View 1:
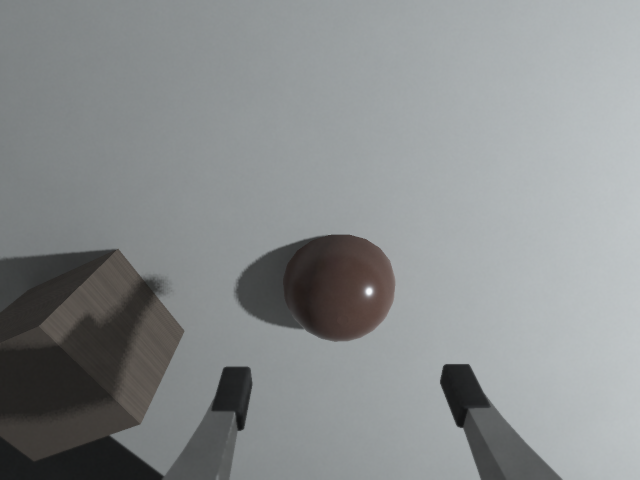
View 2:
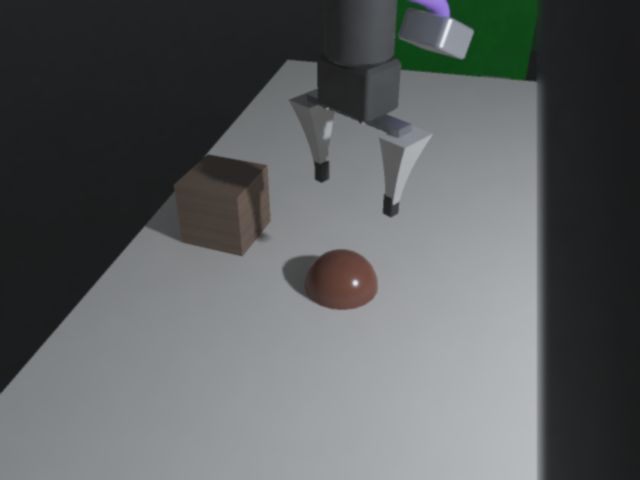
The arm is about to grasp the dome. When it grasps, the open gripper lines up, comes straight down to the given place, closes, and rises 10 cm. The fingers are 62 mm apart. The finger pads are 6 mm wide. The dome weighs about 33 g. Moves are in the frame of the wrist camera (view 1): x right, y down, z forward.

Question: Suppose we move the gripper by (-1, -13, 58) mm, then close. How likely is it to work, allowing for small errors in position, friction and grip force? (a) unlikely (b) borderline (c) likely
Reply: b

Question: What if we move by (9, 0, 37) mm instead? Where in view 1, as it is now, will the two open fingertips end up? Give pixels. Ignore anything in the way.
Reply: (289, 343) and (433, 341)

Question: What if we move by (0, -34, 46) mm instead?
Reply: (270, 263) and (407, 262)

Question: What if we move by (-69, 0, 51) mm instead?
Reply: (124, 334) and (257, 333)

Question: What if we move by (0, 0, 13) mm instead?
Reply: (258, 362) and (429, 360)

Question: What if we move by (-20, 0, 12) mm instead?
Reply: (203, 363) and (375, 361)

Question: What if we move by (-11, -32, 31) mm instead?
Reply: (240, 269) and (389, 268)
